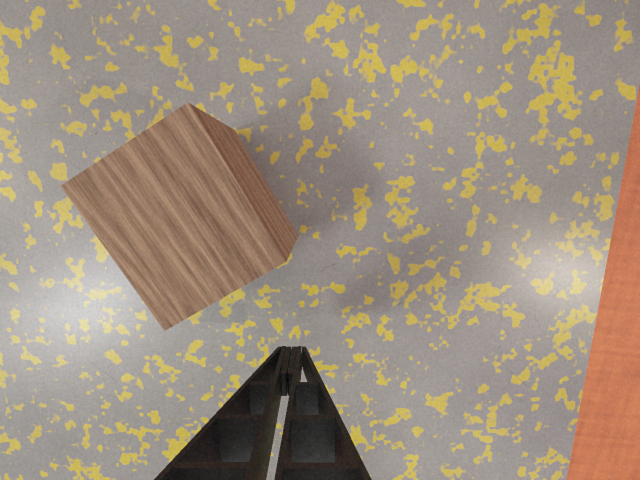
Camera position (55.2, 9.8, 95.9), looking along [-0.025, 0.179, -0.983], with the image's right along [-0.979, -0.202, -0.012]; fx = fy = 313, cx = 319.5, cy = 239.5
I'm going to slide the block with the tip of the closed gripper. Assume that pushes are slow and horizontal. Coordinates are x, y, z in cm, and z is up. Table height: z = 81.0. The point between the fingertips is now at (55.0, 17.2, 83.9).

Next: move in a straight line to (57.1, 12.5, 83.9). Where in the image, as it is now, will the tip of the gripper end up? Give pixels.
(261, 241)

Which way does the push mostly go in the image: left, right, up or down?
up

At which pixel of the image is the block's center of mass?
(204, 216)

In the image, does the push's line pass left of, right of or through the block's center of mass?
Right of it

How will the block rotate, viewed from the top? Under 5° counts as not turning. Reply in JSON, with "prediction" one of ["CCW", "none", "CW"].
{"prediction": "CCW"}
